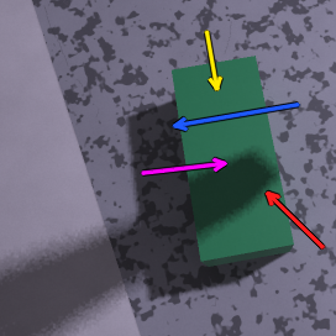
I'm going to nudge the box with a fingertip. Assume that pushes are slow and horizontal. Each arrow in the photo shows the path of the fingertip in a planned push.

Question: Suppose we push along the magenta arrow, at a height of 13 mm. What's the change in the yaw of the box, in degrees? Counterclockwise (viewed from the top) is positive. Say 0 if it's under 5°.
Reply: 0
